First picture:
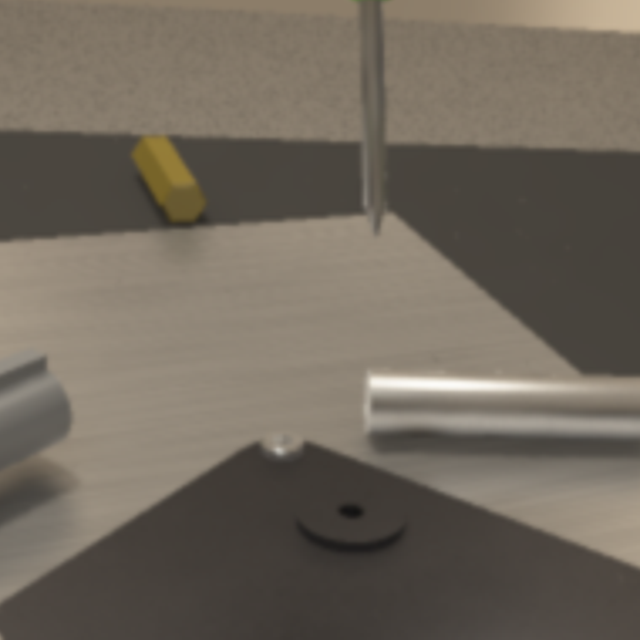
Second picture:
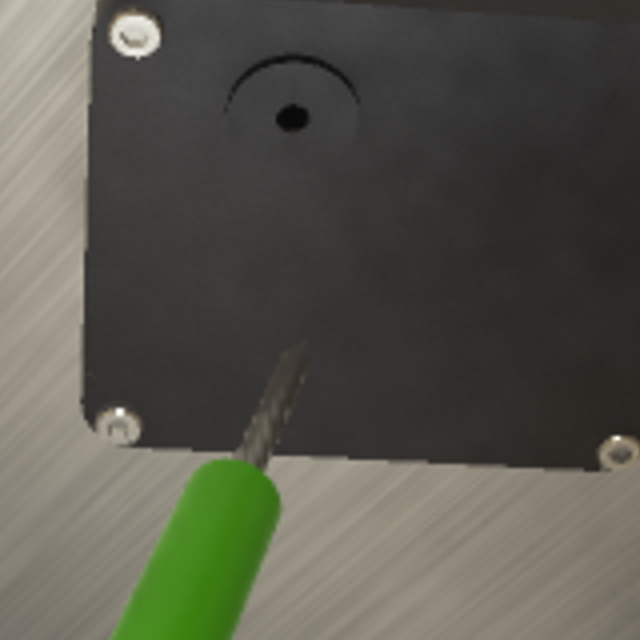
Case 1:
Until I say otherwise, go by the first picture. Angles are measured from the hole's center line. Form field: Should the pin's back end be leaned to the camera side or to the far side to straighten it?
The back end should be leaned 17° to the camera side.
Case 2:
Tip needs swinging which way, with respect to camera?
Away from the camera.
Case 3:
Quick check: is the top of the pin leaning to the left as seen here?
Yes.
